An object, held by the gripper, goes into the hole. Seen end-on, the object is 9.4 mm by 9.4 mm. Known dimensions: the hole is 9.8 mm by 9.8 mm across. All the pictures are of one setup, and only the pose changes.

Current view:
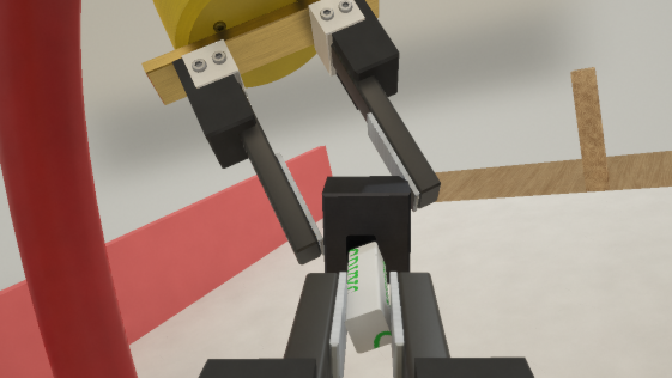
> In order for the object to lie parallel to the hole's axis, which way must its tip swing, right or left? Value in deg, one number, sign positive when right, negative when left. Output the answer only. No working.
1
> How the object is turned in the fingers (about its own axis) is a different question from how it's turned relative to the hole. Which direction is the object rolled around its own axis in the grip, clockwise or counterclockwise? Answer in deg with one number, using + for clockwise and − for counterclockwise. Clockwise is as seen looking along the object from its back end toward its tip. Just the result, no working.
-20
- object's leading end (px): (367, 259)
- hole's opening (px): (361, 249)

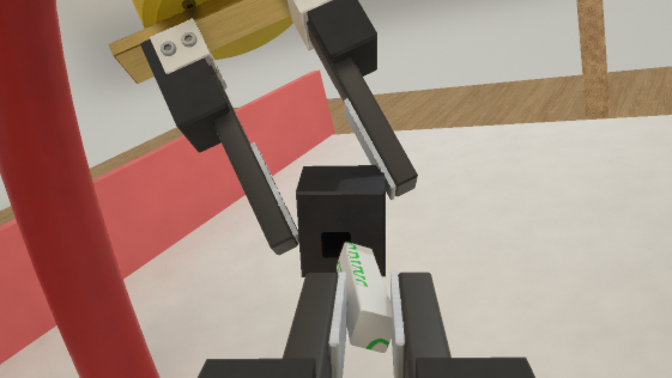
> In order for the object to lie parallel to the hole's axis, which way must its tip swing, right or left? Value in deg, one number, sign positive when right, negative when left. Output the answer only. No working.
6
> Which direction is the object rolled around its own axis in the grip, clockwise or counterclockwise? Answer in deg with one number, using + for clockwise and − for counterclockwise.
20
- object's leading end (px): (354, 258)
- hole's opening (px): (336, 245)

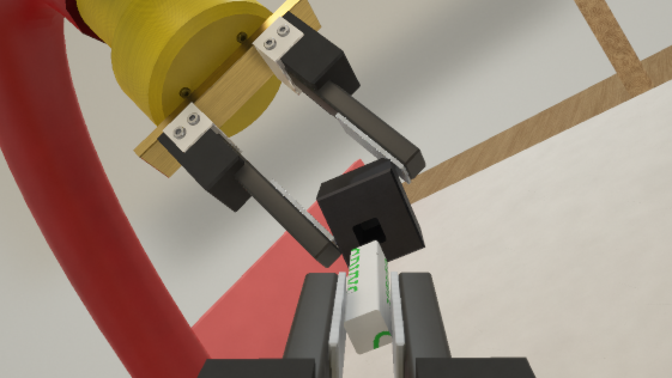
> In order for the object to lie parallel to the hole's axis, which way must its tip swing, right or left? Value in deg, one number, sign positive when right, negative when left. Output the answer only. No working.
0
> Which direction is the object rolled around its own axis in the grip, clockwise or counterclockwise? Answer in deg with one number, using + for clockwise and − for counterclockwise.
-22
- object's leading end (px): (369, 258)
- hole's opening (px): (369, 233)

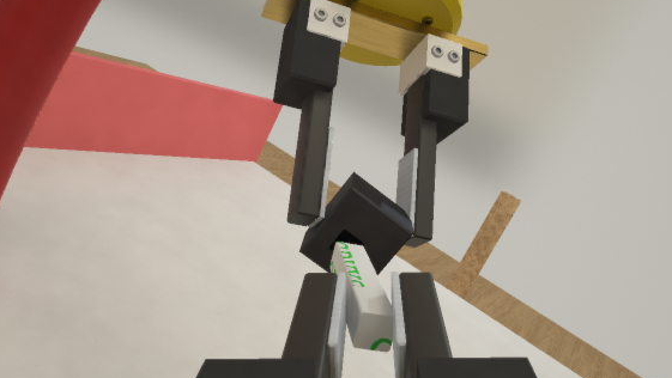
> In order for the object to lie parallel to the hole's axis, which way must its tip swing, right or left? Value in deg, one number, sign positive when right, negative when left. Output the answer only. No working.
10
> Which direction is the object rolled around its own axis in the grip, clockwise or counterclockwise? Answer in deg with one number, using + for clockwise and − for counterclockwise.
15
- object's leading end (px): (347, 257)
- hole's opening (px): (346, 246)

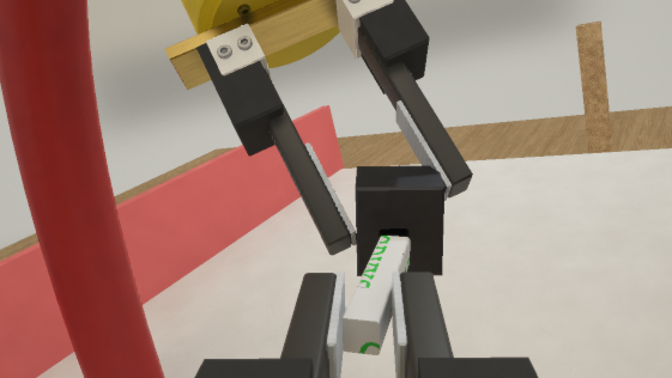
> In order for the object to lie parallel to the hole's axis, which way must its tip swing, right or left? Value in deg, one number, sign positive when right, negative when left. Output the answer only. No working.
-12
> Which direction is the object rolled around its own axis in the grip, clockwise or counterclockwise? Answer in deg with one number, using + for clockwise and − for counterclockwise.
0
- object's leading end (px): (395, 249)
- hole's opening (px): (393, 242)

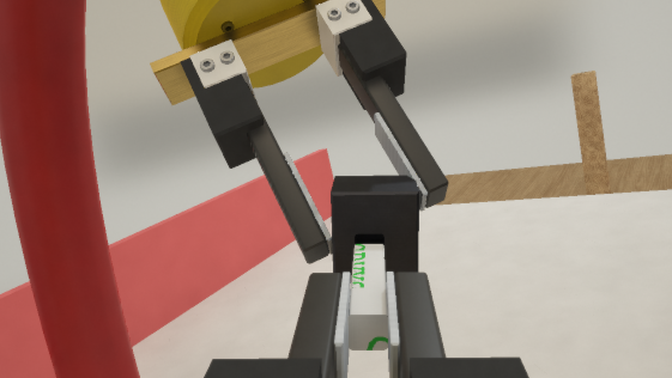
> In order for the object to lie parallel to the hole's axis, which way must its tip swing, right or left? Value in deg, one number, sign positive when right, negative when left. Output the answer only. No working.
0
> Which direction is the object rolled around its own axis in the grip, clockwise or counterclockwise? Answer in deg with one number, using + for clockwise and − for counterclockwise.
0
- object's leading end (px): (369, 257)
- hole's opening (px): (369, 248)

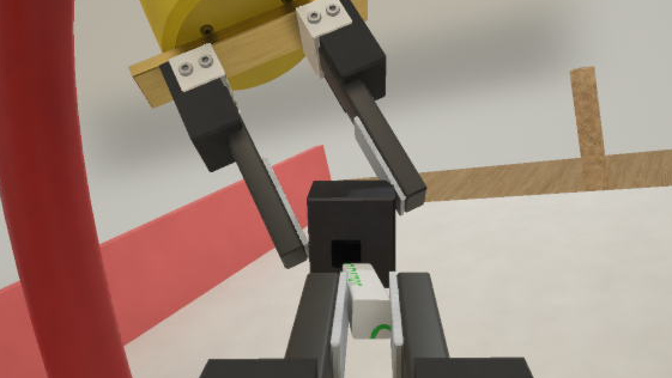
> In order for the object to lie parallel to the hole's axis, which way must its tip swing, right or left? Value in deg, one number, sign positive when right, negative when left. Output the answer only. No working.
5
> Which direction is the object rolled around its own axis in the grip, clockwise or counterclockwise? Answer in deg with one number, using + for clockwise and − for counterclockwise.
3
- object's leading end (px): (356, 278)
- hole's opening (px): (346, 253)

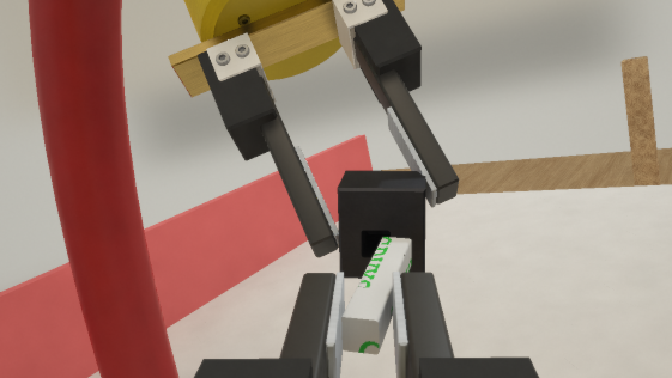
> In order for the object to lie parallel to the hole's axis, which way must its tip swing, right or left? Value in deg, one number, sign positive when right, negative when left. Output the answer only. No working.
-8
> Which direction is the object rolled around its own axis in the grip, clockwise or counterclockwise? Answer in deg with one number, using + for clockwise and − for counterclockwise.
0
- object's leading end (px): (396, 251)
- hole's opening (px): (375, 244)
